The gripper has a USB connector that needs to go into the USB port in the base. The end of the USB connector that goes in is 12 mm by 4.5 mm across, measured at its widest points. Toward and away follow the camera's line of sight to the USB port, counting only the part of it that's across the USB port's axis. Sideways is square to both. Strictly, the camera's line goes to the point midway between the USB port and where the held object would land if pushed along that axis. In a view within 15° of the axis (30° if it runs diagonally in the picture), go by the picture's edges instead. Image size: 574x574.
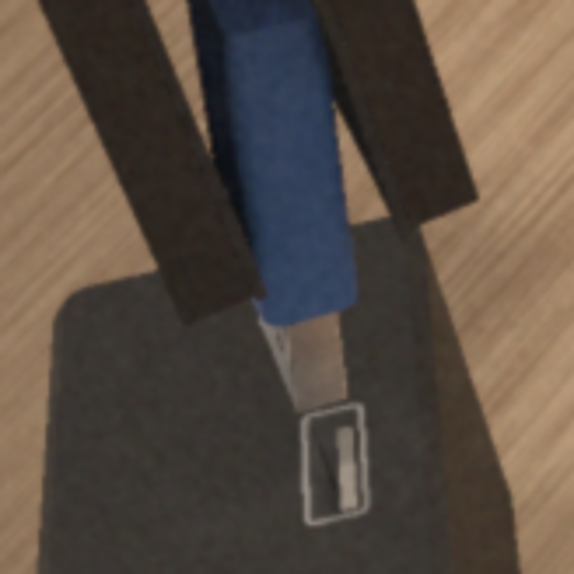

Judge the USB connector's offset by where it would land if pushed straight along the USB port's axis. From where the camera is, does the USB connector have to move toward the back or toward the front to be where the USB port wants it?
front
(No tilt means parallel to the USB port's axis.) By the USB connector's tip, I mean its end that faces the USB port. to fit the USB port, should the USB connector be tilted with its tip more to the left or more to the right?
right
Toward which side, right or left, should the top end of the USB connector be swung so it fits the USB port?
left
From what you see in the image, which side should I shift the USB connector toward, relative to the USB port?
The left
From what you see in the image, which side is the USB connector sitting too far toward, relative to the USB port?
The right
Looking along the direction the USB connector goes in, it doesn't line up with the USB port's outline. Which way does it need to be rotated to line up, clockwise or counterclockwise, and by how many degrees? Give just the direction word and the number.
clockwise 15
